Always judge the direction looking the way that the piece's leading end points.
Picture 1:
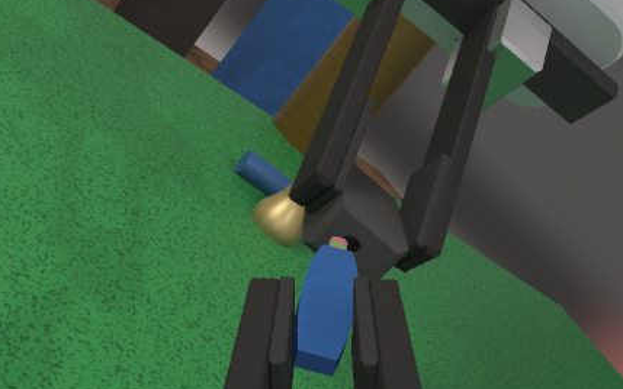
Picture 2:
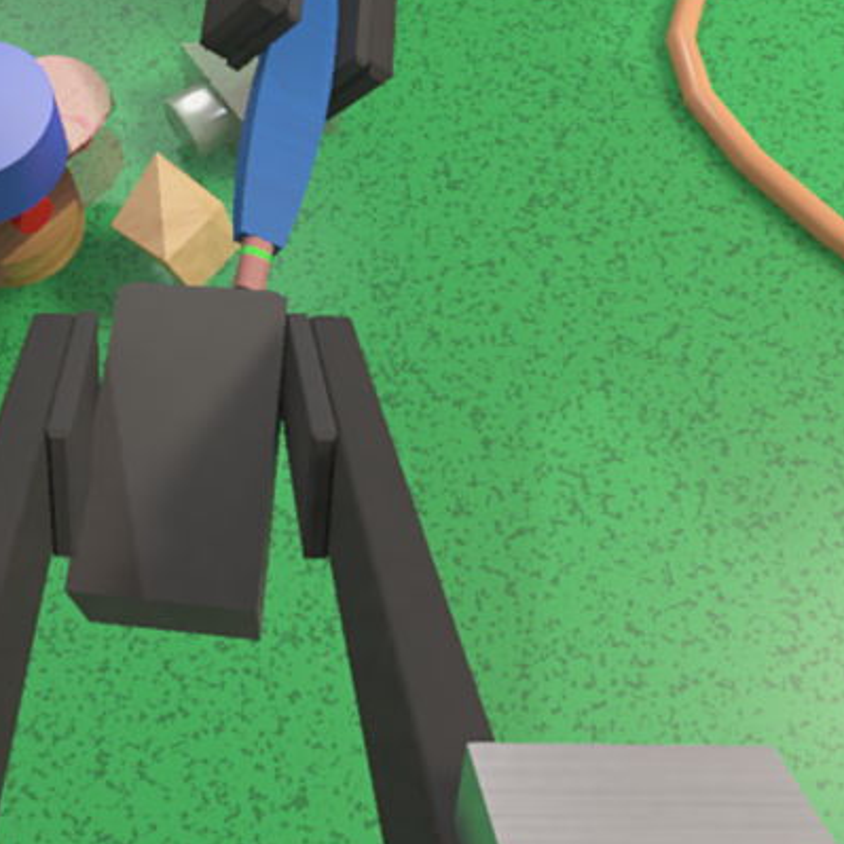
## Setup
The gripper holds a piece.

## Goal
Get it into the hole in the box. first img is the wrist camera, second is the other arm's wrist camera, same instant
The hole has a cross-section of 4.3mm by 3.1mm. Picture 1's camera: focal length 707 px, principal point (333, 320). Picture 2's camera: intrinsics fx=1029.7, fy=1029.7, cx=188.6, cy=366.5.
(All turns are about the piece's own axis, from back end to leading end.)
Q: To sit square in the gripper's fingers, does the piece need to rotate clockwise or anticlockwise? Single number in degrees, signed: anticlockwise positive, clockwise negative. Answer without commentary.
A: 14
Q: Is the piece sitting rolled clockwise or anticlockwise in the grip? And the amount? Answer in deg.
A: 14° clockwise
